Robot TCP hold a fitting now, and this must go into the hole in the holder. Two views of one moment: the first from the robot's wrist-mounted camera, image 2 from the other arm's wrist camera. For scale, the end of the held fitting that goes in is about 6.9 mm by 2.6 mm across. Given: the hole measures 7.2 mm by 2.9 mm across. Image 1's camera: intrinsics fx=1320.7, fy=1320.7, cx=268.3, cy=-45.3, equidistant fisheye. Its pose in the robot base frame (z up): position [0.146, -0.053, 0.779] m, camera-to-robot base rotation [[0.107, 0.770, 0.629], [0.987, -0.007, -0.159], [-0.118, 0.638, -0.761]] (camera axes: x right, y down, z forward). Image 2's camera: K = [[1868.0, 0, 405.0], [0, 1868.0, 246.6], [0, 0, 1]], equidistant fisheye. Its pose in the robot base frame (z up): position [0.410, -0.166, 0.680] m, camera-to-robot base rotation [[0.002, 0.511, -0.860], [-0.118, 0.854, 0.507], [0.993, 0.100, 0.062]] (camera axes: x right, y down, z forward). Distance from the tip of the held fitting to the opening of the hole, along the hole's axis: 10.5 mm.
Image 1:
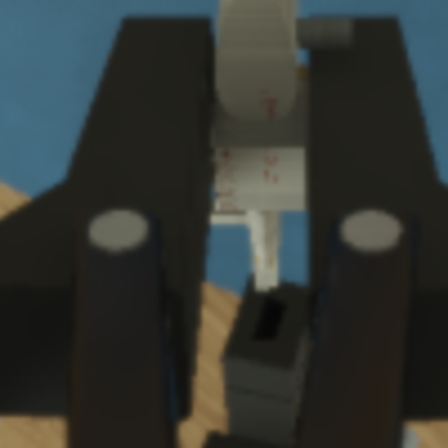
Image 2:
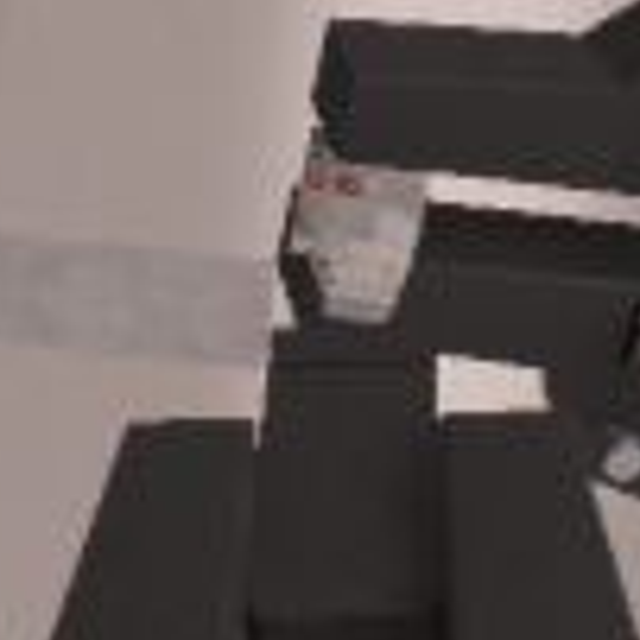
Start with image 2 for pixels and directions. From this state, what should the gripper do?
Twist the fitting 14 deg clockwise, as seen from its tail end. Then guide it straight in.
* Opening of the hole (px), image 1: [270, 320]
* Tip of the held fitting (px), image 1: [267, 270]
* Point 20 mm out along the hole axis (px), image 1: [265, 221]
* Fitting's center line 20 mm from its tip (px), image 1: [262, 159]
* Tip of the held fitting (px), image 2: [355, 309]
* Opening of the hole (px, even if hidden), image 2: [355, 369]
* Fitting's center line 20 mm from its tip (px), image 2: [359, 213]
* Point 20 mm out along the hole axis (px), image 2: [358, 262]
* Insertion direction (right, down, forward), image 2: [0.01, 0.44, -0.90]
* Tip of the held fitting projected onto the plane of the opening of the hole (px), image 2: [354, 368]
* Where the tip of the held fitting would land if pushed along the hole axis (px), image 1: [269, 319]
